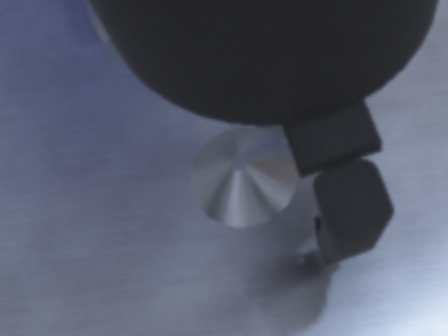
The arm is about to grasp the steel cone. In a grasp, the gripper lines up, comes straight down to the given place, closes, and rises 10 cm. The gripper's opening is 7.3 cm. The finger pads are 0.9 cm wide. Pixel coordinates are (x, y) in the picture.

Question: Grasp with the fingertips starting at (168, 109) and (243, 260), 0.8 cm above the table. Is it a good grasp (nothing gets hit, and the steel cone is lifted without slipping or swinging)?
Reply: No.
